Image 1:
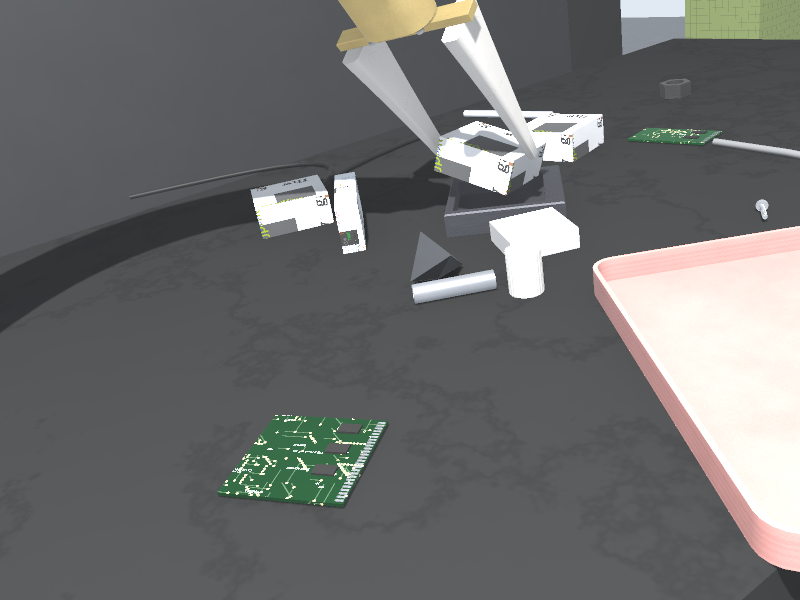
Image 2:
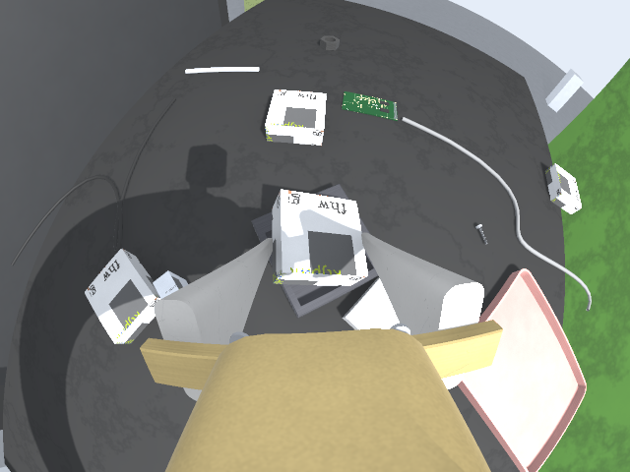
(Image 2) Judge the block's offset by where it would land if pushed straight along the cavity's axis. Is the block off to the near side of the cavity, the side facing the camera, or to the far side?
near
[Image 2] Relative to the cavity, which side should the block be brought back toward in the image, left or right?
Right
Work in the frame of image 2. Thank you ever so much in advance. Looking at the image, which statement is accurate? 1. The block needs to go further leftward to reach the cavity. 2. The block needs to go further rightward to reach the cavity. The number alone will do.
2
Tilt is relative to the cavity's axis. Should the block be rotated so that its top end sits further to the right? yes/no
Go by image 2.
no
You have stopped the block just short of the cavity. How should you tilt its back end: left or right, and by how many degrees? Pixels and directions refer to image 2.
Left, 14.8°
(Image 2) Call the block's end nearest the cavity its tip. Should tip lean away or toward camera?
away
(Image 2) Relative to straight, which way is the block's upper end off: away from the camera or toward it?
Its upper end is off away from the camera.
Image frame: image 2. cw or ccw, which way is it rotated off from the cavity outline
cw
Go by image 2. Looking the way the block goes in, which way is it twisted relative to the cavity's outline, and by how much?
Clockwise, 24.5°
